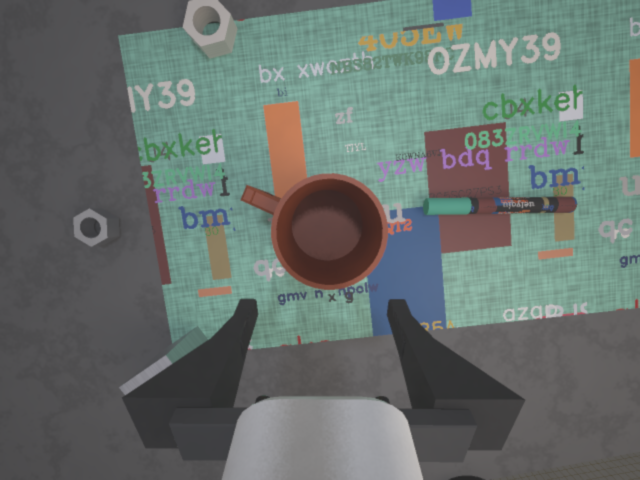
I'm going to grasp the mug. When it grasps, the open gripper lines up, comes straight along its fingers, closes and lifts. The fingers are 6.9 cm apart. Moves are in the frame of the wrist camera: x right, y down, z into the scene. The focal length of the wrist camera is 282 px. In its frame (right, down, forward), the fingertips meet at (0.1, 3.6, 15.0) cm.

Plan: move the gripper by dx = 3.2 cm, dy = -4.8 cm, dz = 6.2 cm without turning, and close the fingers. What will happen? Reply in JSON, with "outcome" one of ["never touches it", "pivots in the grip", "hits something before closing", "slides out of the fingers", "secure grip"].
{"outcome": "secure grip"}

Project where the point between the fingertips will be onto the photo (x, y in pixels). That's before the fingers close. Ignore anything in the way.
(363, 223)

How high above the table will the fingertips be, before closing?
7.5 cm

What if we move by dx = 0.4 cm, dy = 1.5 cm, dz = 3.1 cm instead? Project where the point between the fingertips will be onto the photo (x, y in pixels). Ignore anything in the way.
(328, 318)

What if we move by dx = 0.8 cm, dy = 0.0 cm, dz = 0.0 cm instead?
(338, 307)

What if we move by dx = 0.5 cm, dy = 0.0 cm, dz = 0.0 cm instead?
(331, 306)

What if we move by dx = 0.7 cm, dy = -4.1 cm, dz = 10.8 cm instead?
(328, 234)
